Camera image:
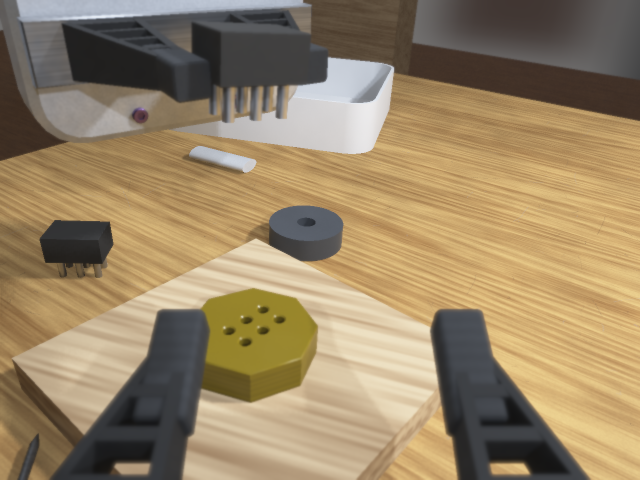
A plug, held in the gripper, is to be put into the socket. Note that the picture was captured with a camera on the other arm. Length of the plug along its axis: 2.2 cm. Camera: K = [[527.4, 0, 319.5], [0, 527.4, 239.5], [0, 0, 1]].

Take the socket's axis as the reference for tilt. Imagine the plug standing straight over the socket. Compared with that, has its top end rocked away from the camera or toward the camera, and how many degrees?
Away from the camera, 3 degrees.

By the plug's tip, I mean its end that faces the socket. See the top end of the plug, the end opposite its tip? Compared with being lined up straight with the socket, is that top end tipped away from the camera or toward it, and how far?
Away from the camera, 3 degrees.

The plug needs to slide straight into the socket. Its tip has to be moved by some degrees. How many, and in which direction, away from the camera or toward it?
3 degrees, away from the camera.

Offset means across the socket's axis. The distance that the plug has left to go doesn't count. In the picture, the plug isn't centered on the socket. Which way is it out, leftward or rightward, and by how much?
Leftward, 0.9 mm

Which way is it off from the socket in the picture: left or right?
Left

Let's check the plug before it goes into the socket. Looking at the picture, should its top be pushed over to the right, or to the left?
Left

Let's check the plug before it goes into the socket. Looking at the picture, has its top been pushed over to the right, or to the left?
Right
